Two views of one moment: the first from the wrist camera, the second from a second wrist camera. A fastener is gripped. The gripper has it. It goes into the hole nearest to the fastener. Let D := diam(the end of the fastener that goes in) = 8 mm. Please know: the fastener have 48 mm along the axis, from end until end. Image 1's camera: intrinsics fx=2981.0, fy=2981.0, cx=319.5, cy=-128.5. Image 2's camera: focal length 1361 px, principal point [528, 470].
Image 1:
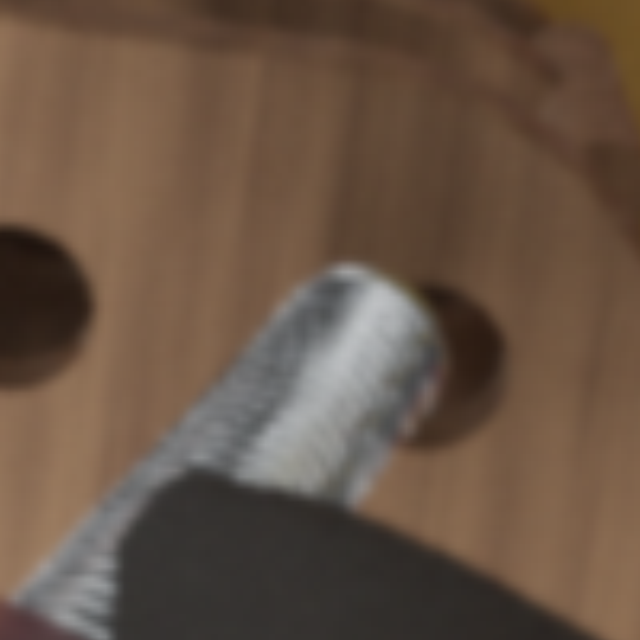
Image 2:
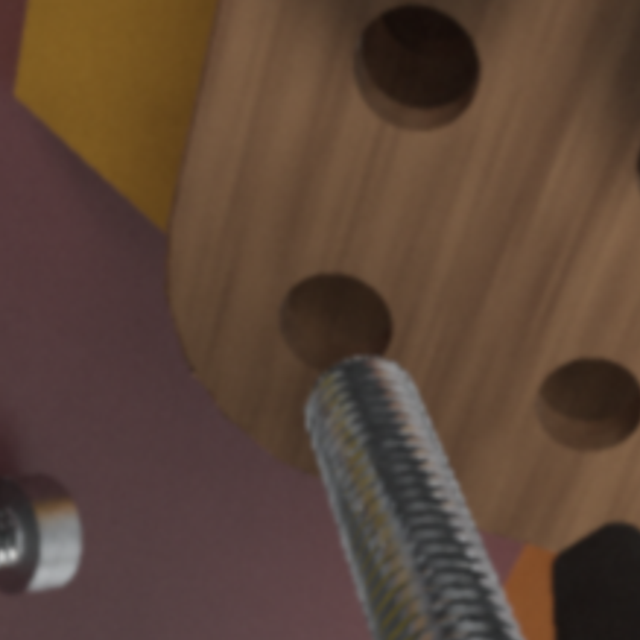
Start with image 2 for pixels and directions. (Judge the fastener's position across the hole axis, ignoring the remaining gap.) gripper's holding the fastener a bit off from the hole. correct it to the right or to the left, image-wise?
to the left

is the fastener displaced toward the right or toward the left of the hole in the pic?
toward the right

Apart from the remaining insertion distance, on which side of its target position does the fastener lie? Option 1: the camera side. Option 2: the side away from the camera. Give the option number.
2

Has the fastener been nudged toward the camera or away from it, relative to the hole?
Away from it

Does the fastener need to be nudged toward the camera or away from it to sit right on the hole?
Toward it

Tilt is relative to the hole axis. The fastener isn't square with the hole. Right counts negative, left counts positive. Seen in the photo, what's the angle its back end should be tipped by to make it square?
17°

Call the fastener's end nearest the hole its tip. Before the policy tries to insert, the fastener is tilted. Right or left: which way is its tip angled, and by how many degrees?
Left, 17 degrees
